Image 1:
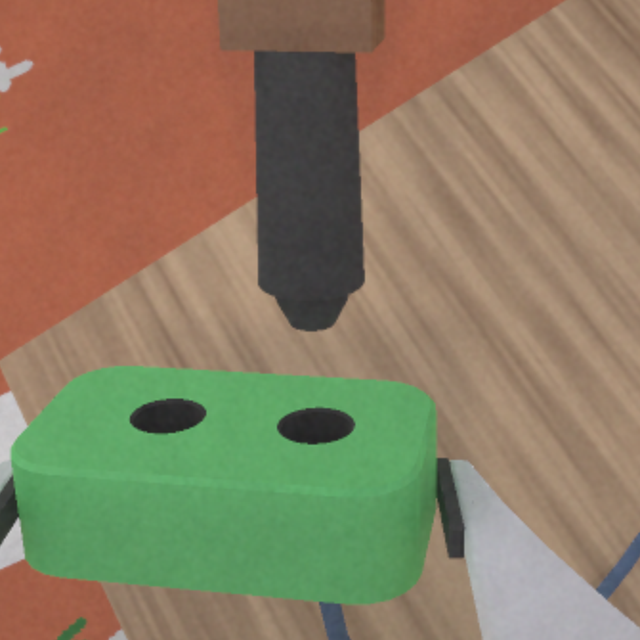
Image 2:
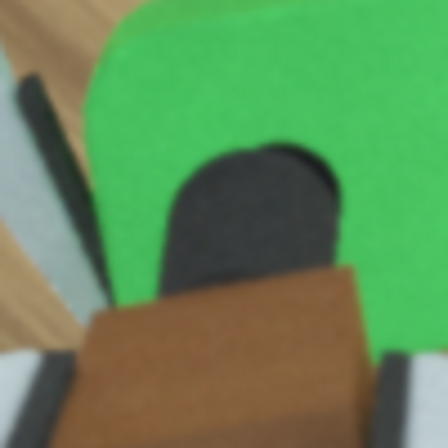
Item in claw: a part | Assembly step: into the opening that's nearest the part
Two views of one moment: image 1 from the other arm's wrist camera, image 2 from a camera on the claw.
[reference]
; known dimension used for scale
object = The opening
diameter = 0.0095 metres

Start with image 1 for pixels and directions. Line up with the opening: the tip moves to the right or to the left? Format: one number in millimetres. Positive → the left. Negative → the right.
0.1
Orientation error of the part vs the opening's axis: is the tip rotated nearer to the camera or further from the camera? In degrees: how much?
0 degrees
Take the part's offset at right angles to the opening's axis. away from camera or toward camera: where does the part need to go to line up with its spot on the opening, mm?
away from camera, 4.1 mm
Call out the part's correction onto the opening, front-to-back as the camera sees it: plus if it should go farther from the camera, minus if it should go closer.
+4.1 mm
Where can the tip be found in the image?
[312, 322]
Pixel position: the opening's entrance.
[316, 425]
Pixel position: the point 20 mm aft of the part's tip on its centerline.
[308, 166]
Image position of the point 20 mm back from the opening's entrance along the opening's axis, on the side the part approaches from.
[310, 284]
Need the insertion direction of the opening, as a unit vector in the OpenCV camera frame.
[0.03, 0.93, 0.36]
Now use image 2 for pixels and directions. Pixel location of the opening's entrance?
[281, 201]
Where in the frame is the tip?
[255, 212]
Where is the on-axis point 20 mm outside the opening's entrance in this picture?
[276, 272]
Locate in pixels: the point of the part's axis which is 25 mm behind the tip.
[242, 311]
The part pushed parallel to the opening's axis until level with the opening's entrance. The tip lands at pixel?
[260, 158]
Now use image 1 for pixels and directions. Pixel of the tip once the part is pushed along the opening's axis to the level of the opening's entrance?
[317, 440]
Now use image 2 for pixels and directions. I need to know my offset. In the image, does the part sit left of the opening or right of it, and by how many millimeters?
Left of it, 1.7 mm
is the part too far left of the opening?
yes
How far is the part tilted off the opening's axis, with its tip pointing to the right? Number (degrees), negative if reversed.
1
